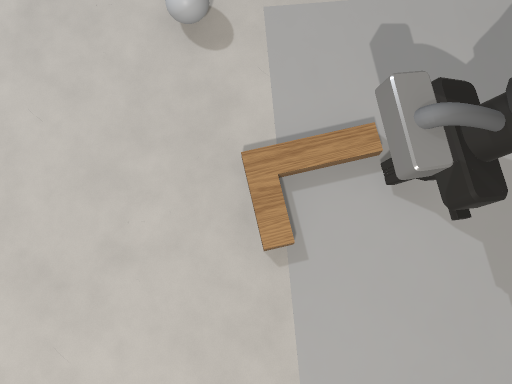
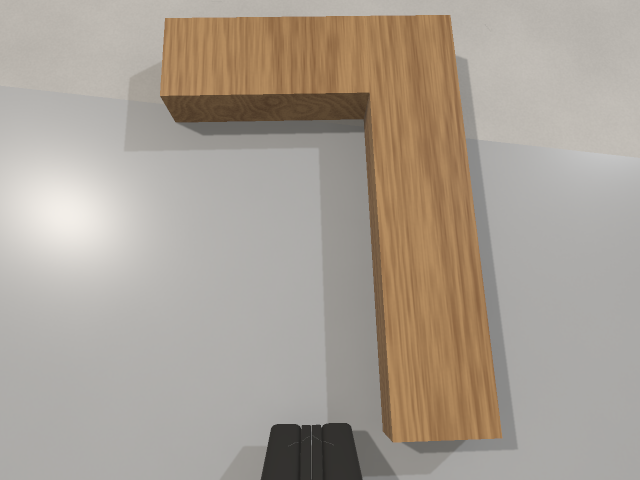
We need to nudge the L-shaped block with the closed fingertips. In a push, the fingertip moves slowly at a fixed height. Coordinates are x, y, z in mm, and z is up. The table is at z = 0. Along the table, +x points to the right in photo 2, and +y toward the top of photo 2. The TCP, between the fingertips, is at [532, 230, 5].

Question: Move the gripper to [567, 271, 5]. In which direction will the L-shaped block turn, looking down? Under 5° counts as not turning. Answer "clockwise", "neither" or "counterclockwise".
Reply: counterclockwise
